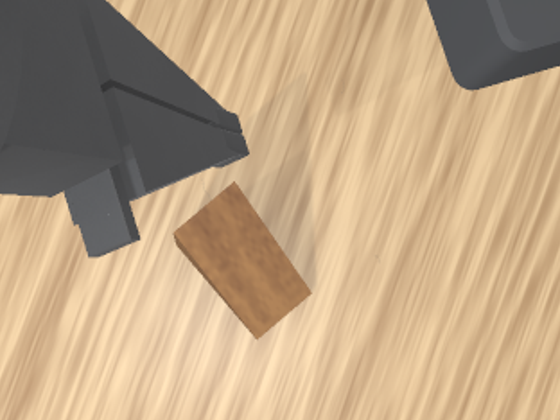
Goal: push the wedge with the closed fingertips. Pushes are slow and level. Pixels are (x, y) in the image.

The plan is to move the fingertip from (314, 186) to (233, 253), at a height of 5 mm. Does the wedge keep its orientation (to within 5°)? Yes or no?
Yes
